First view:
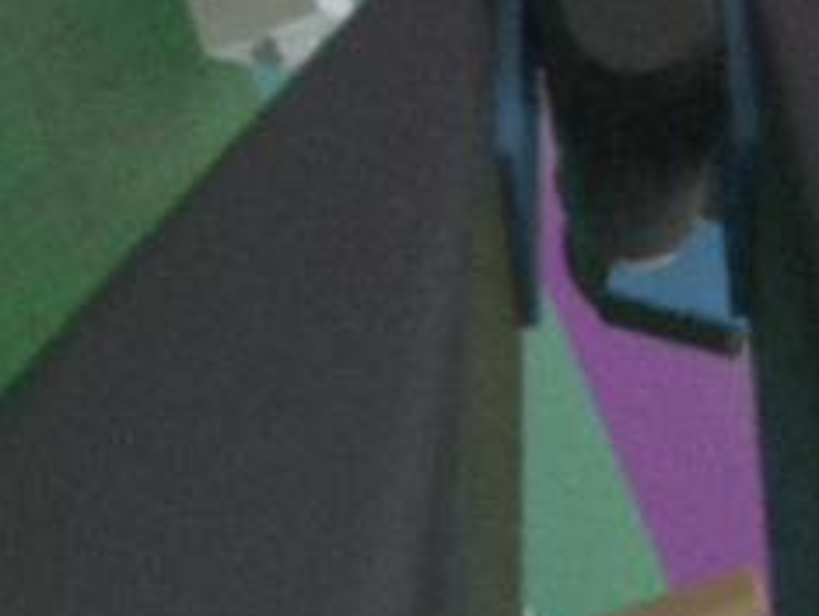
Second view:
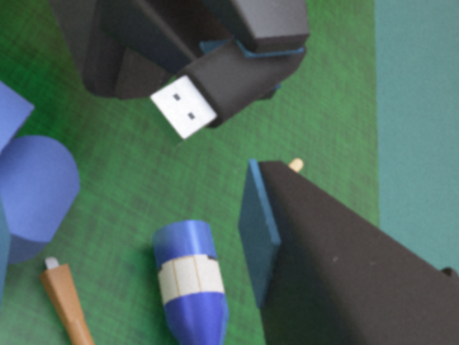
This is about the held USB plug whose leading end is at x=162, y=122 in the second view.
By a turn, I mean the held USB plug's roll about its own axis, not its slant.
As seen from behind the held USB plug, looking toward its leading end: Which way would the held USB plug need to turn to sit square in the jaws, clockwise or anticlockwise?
clockwise
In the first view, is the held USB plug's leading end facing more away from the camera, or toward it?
away
